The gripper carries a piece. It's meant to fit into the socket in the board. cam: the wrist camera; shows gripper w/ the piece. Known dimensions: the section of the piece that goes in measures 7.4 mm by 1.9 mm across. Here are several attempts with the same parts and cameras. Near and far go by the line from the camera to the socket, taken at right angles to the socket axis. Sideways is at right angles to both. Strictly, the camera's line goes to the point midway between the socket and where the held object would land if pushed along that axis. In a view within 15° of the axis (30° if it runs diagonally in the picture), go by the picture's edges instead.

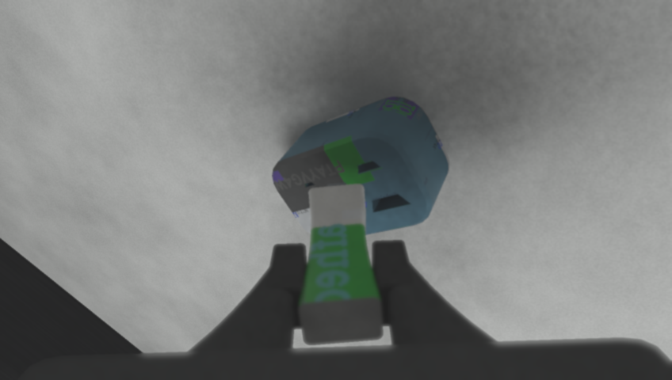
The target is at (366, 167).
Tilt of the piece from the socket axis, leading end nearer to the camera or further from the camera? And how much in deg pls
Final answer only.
25° further
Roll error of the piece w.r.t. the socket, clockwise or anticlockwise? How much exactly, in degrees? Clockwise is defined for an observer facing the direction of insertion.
25° clockwise

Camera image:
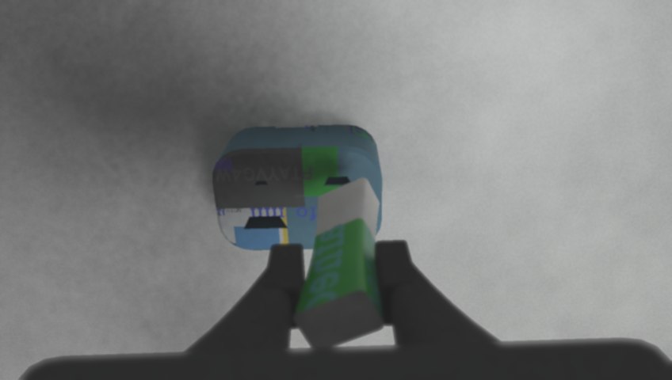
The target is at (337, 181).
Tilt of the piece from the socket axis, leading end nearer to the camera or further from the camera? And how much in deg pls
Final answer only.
0°
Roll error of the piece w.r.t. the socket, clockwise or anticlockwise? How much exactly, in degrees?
25° anticlockwise

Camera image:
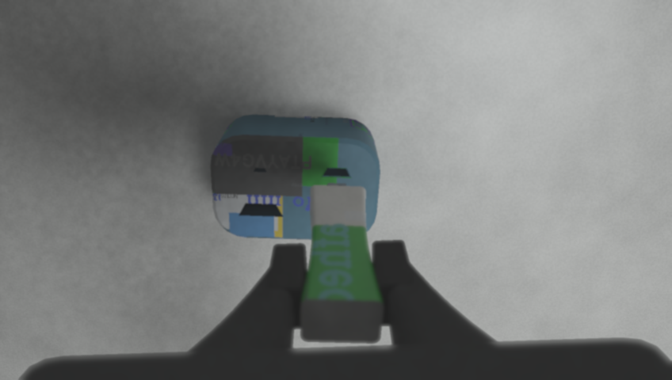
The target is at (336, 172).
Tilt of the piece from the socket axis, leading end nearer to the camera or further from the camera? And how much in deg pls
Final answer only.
0°
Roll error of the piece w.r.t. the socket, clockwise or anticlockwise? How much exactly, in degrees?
0°

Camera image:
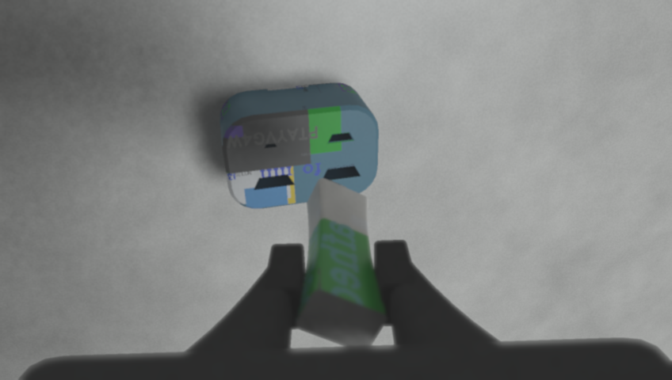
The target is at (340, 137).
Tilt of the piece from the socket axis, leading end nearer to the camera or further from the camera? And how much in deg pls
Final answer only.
12° further
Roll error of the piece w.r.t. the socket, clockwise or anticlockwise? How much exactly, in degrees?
27° clockwise

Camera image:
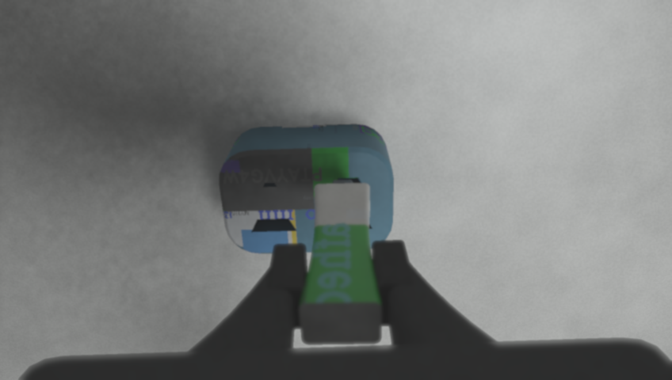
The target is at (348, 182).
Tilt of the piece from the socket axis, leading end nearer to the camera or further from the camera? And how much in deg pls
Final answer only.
1° nearer
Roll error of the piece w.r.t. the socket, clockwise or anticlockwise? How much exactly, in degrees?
0°

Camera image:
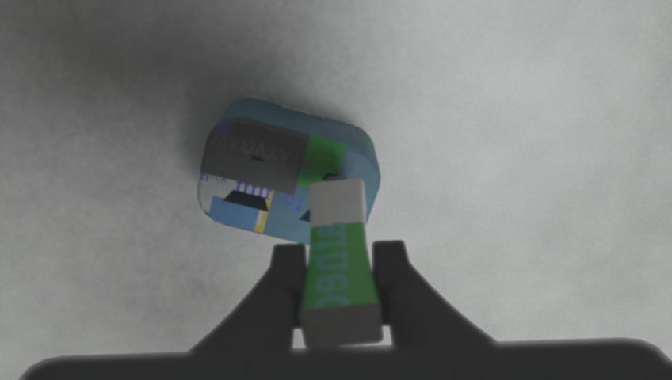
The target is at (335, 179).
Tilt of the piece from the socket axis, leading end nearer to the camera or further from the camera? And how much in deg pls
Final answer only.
3° nearer
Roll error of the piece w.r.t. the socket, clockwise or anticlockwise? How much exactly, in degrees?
23° anticlockwise
